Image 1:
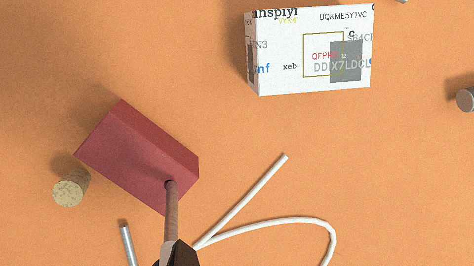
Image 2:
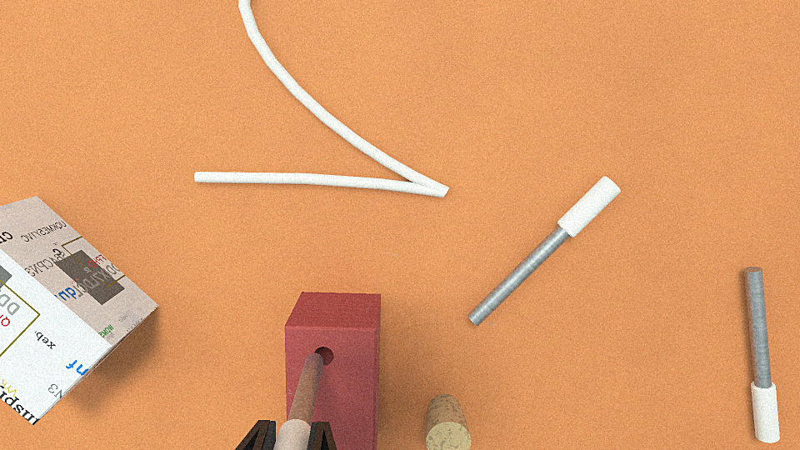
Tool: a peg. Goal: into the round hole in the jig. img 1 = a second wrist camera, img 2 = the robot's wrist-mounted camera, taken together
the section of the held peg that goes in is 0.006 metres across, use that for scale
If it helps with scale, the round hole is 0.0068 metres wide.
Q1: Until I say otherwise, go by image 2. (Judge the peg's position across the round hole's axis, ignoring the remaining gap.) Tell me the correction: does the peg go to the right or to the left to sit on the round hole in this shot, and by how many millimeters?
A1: To the right, 2.3 millimeters
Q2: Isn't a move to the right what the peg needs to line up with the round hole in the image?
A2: Yes
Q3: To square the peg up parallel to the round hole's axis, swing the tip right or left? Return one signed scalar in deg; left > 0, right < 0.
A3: -1
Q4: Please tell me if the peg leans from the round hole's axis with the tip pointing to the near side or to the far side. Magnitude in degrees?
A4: 6° to the far side
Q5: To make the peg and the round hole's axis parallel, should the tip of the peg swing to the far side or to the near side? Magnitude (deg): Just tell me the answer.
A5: 6° to the near side
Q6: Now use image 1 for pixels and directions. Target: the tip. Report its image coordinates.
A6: (172, 185)
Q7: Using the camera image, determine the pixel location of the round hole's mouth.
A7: (169, 185)
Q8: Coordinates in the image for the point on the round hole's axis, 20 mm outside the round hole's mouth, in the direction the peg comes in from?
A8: (167, 202)
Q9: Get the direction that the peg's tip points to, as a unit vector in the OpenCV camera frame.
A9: [-0.16, -0.39, 0.91]
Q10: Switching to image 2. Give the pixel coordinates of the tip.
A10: (314, 361)
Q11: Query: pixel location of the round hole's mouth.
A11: (323, 356)
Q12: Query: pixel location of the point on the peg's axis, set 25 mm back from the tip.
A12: (306, 394)
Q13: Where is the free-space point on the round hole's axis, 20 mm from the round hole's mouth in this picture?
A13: (314, 386)
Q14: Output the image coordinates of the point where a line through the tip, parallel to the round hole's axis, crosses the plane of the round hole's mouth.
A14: (316, 356)
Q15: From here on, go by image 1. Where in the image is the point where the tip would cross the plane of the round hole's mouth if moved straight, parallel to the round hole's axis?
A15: (172, 182)
